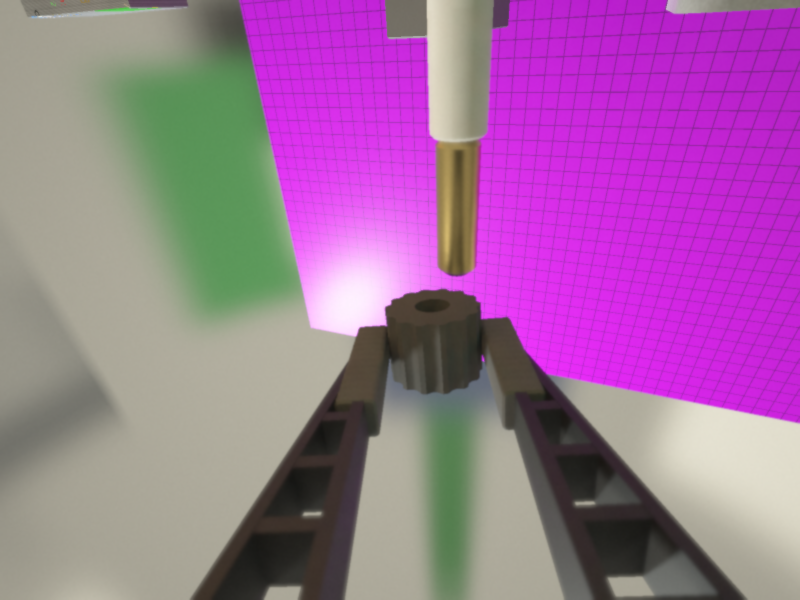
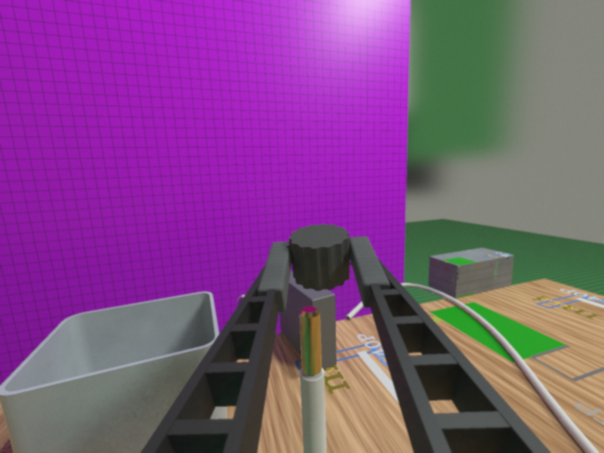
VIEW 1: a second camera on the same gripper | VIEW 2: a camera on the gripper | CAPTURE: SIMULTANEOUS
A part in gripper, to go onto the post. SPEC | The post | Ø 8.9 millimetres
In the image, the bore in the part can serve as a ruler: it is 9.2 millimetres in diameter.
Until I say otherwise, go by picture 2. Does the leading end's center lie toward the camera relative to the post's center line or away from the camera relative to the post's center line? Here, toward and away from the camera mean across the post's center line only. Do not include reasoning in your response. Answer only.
away
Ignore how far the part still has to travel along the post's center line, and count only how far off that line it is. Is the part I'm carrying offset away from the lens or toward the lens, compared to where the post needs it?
It's offset away from the lens.
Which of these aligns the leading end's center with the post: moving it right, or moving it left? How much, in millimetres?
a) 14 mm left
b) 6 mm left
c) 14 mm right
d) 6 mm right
b
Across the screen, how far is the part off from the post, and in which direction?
6 mm to the right
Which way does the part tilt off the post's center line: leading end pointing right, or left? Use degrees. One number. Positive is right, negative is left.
+2.2
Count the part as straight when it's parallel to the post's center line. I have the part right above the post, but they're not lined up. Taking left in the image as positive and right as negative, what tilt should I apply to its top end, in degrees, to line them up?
-2.2°
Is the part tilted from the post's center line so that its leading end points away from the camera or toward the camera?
away
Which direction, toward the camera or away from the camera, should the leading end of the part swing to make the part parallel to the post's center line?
toward
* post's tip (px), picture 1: (456, 270)
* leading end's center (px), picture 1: (432, 305)
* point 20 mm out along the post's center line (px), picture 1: (455, 338)
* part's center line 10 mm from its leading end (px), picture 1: (434, 339)
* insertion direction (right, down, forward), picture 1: [-0.05, -0.83, -0.55]
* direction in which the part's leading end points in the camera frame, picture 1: [-0.09, -0.93, -0.37]
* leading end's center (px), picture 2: (321, 274)
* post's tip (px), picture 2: (309, 309)
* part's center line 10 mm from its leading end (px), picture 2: (320, 254)
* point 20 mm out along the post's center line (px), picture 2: (307, 264)
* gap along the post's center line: 13 mm
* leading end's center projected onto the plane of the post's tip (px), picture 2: (322, 303)
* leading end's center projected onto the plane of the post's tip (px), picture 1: (431, 259)
